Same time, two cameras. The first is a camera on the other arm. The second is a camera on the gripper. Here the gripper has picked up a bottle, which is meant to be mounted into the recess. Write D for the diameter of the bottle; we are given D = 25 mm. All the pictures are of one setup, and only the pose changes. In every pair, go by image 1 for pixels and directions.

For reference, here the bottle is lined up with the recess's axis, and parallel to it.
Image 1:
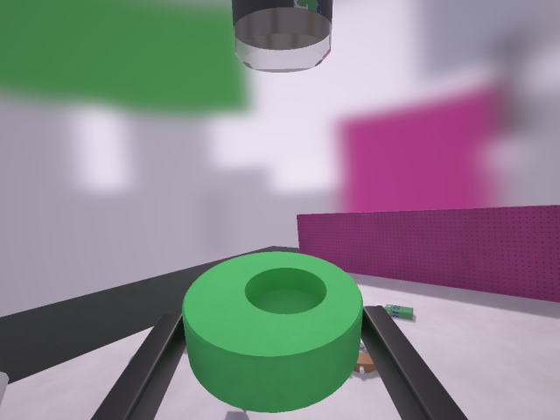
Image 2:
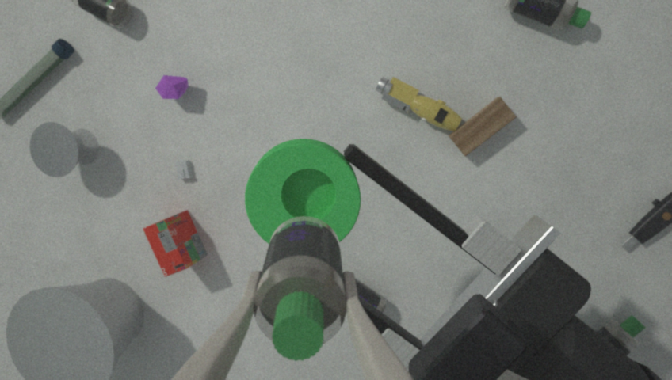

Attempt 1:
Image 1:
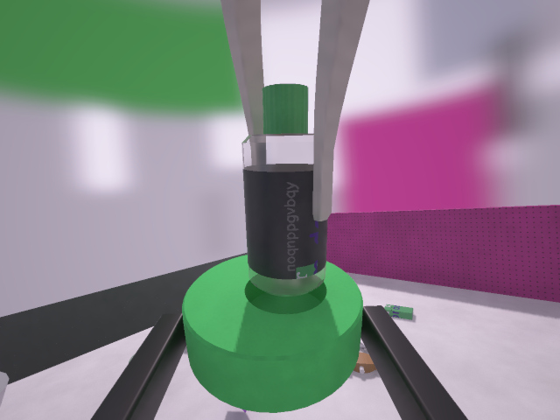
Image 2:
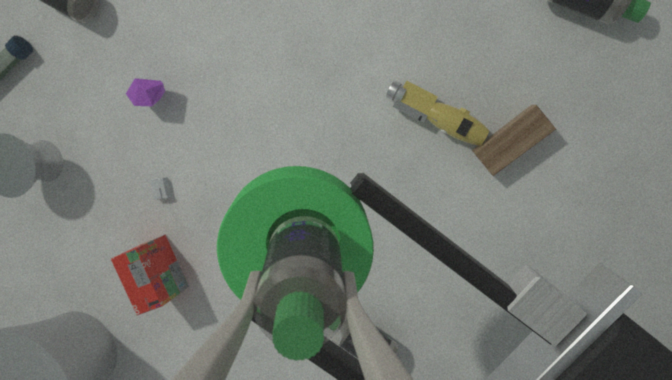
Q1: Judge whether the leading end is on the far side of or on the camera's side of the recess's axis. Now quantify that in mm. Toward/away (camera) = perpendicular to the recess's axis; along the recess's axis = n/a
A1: 0.3 mm to the camera's side
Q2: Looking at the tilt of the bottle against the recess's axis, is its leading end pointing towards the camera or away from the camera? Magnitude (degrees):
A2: 0°
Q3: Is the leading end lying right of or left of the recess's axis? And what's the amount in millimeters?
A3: 0.5 mm right
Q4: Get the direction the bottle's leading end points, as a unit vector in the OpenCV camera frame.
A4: [0.02, 0.97, 0.26]

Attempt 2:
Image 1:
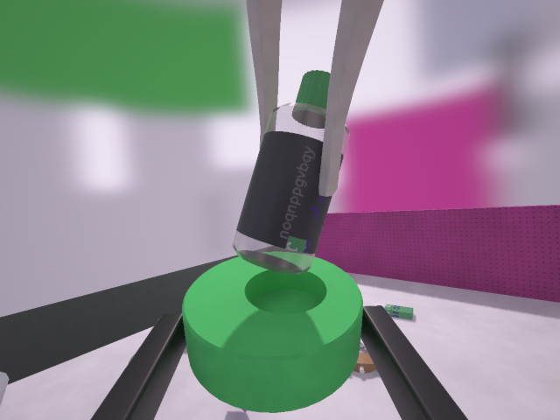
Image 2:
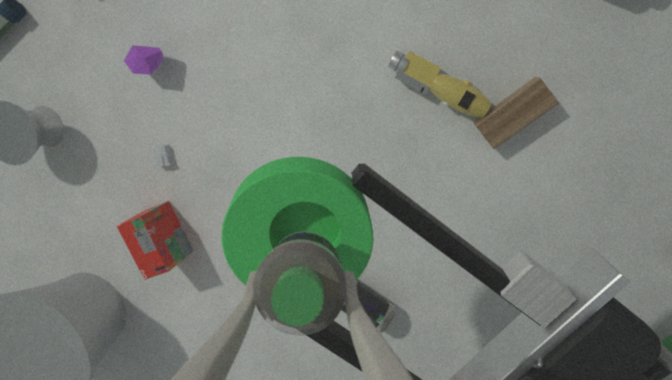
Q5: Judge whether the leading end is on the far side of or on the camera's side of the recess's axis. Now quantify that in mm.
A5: 4.1 mm to the camera's side
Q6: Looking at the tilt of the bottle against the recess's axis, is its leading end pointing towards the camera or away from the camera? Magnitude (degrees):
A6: 15° towards
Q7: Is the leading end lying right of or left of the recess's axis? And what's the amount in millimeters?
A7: 4.8 mm left
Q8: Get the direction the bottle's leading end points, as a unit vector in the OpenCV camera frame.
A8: [-0.28, 0.96, 0.00]

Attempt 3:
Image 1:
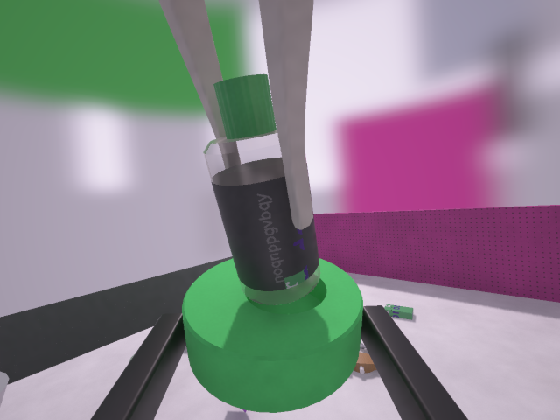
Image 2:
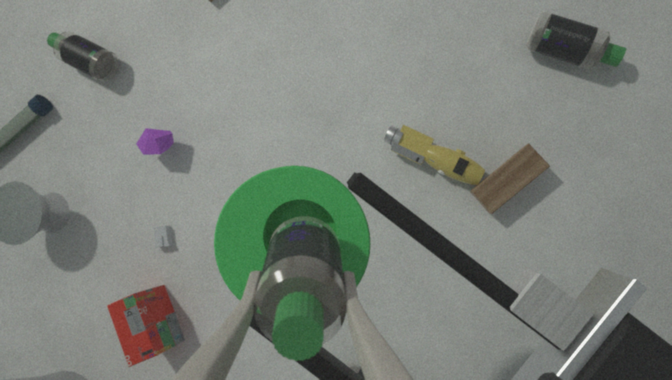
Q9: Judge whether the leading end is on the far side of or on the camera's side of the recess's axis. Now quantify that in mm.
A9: 3.5 mm to the camera's side
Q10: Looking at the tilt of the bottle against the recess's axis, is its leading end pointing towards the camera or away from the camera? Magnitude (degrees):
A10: 8° away
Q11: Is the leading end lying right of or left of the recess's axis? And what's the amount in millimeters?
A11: 1.3 mm left
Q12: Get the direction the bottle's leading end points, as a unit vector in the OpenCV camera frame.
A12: [0.17, 0.91, 0.38]

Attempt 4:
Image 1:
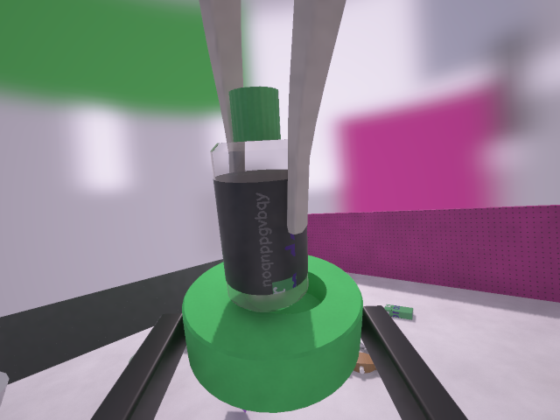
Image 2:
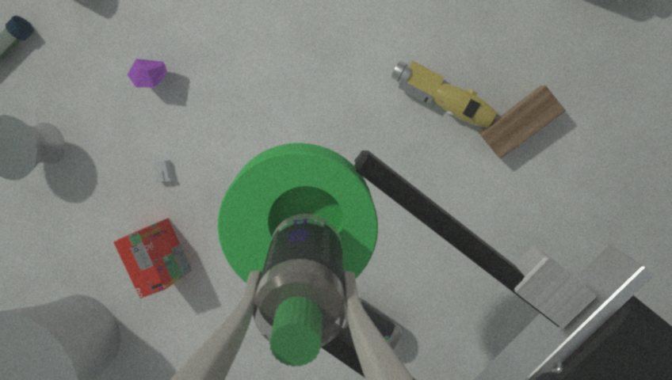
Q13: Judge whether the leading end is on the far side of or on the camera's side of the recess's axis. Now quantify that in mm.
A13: 4.8 mm to the camera's side
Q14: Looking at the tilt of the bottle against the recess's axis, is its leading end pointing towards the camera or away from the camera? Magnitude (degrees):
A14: 1° away
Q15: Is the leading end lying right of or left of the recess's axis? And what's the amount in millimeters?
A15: 5.6 mm left
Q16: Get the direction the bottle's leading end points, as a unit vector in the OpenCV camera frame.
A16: [0.05, 0.96, 0.27]

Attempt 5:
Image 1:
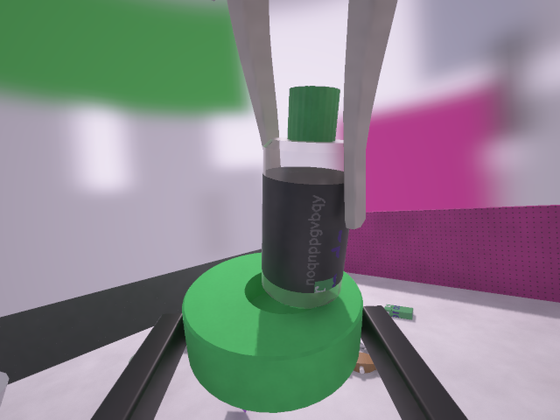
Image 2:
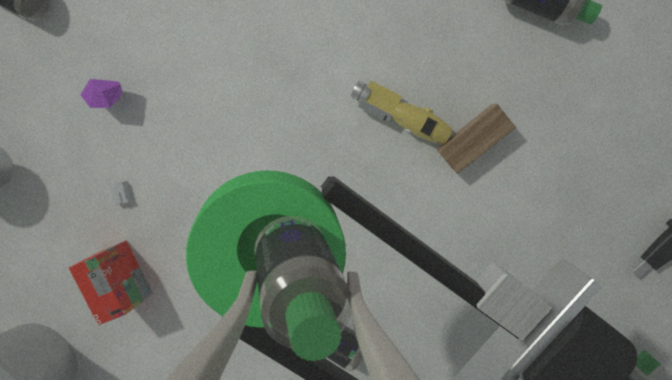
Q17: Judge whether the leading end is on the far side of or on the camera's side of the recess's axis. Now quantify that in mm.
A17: 2.7 mm to the camera's side
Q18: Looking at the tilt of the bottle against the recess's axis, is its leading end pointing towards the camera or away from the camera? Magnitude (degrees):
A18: 4° away
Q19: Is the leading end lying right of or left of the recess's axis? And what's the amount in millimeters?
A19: 4.9 mm right
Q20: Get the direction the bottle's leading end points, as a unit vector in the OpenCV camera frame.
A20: [-0.03, 0.95, 0.32]
